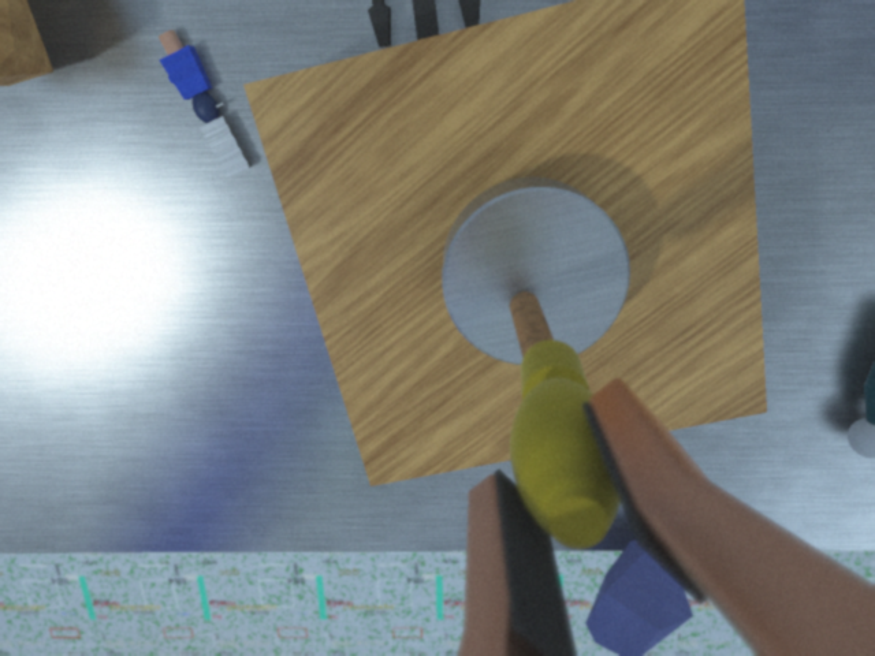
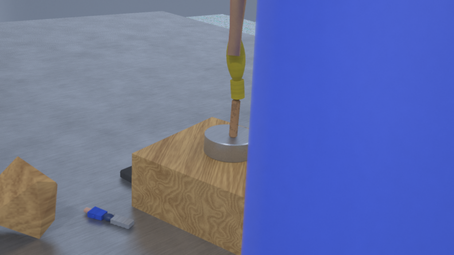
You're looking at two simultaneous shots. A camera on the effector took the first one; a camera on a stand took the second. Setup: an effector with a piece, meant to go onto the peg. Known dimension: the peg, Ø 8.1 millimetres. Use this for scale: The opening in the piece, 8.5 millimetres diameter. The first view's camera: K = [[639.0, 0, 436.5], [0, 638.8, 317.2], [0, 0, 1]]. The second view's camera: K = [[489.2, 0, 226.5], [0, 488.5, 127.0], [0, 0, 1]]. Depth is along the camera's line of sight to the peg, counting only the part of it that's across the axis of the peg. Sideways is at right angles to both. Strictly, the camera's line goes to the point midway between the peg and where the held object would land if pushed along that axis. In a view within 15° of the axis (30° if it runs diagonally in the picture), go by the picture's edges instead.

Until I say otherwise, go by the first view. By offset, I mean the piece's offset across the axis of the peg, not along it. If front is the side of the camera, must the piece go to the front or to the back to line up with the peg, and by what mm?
To the front, 1.0 mm.
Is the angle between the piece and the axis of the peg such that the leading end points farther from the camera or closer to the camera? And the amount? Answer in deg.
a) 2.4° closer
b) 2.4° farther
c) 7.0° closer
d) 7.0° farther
d
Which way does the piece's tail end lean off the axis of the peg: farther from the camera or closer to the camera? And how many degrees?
7.0° closer
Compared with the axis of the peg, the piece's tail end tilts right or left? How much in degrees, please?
3.2° left
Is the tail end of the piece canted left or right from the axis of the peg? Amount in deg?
3.2° left
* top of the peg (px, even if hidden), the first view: (543, 362)
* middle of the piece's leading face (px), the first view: (550, 367)
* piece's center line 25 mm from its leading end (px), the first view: (559, 415)
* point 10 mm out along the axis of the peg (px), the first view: (549, 382)
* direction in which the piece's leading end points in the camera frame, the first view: [0.11, -0.26, 0.96]
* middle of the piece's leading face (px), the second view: (237, 97)
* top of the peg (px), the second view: (236, 99)
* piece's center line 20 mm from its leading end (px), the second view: (236, 76)
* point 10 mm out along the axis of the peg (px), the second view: (237, 89)
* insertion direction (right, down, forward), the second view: [-0.08, 0.92, 0.38]
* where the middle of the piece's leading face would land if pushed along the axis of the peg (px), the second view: (237, 99)
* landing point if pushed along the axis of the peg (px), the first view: (549, 364)
